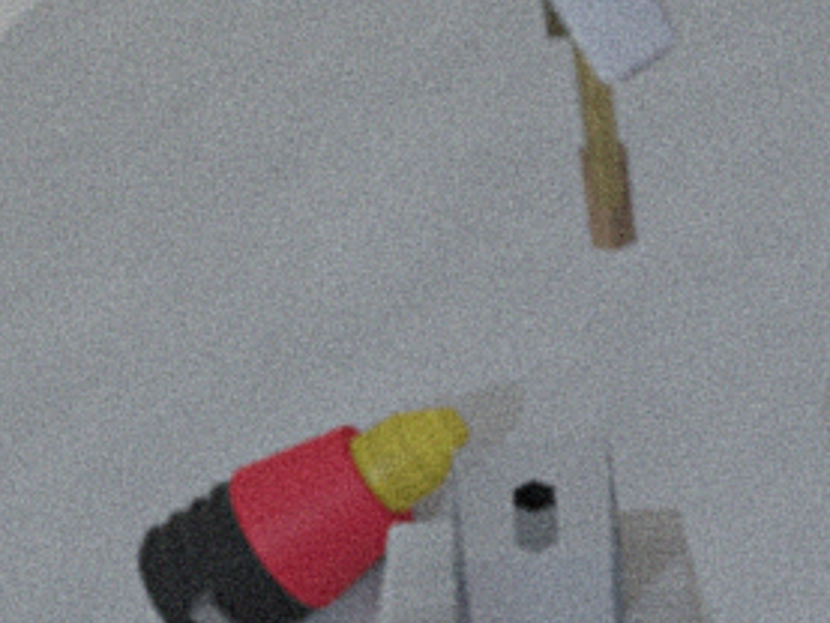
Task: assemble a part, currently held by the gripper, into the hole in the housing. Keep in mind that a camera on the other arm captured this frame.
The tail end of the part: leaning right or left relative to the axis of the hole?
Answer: Left
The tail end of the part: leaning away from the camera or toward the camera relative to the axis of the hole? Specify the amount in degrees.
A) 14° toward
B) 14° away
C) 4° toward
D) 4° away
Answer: C
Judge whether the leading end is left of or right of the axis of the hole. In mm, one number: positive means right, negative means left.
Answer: 8.0
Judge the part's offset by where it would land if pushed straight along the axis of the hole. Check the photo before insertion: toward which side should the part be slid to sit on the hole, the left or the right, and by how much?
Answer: The left, 8.0 mm
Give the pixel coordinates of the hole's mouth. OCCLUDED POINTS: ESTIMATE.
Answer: (534,496)
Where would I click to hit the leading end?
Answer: (613,236)
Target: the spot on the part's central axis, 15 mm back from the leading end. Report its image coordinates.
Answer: (594,82)
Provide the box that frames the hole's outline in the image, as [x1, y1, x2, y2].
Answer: [511, 479, 556, 513]
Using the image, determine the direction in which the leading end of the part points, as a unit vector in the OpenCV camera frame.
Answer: [0.10, 0.71, 0.70]
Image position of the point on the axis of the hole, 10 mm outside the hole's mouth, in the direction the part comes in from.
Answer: (528,416)
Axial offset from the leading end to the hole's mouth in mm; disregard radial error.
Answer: 28.9 mm
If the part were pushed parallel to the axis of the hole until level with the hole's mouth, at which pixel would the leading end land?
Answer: (617,490)
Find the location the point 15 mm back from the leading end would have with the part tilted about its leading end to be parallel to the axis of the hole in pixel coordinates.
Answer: (610,73)
